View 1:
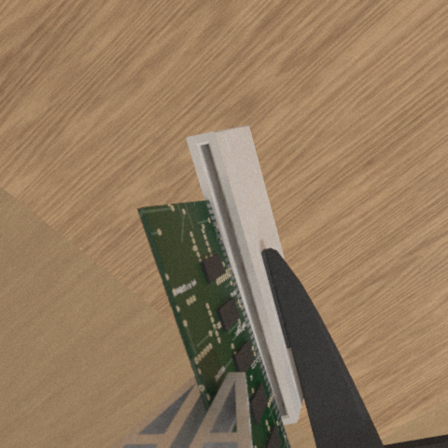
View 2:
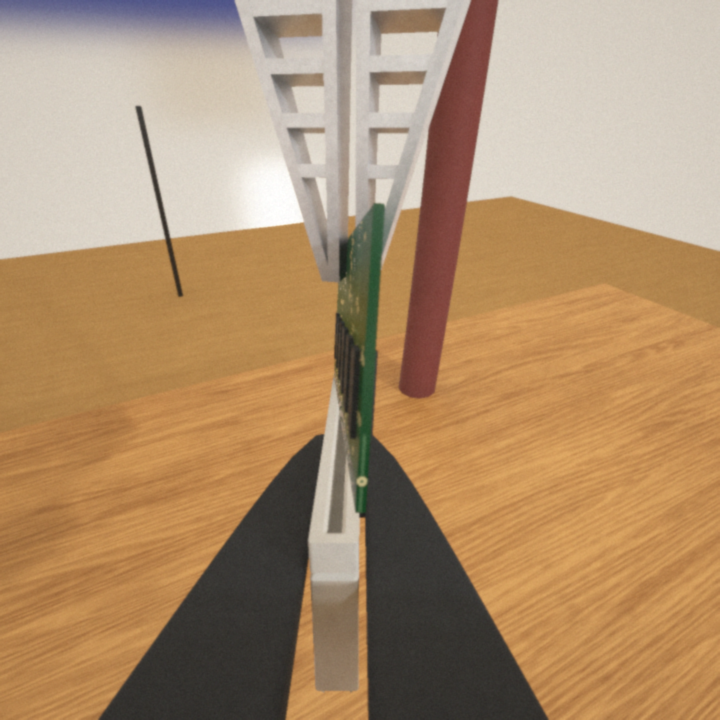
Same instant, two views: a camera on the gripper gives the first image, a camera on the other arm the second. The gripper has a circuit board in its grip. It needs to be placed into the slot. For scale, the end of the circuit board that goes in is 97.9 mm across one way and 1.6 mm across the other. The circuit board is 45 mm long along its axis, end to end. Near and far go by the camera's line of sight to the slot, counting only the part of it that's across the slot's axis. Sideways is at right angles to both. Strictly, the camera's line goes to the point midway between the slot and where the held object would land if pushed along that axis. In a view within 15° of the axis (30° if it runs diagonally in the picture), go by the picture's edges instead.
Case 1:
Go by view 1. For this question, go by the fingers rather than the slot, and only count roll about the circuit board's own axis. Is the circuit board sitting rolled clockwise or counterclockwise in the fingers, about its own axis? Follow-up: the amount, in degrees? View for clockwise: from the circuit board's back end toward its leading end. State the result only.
counterclockwise, 16°
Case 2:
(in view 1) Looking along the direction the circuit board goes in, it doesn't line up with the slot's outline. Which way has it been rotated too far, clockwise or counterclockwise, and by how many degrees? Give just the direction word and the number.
counterclockwise 5
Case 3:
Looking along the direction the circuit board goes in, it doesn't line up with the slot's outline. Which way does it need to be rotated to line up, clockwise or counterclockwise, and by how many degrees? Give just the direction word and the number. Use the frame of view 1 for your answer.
clockwise 5
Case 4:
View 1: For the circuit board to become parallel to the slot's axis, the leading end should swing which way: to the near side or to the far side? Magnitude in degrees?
near side, 9°
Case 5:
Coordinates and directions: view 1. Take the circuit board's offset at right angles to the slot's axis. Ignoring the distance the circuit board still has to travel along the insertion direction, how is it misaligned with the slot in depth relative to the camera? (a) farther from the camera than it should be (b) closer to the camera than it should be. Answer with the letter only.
a
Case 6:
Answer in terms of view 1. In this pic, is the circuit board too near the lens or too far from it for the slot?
Too far
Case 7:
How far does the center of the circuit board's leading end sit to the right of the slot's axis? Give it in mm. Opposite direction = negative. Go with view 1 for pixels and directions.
11.1
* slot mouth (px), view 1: [246, 291]
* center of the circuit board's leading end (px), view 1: [254, 343]
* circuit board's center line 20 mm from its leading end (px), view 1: [237, 367]
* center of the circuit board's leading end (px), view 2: [343, 415]
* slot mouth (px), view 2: [343, 415]
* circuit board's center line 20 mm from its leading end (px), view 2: [347, 338]
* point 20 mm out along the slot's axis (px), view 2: [342, 351]
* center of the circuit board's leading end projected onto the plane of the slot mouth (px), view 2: [343, 442]
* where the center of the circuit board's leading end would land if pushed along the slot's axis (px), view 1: [260, 332]
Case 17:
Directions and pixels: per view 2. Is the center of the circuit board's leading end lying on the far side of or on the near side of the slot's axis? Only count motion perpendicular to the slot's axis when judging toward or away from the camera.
near side
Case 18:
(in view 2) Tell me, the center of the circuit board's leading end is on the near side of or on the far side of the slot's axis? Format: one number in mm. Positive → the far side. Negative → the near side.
-15.7
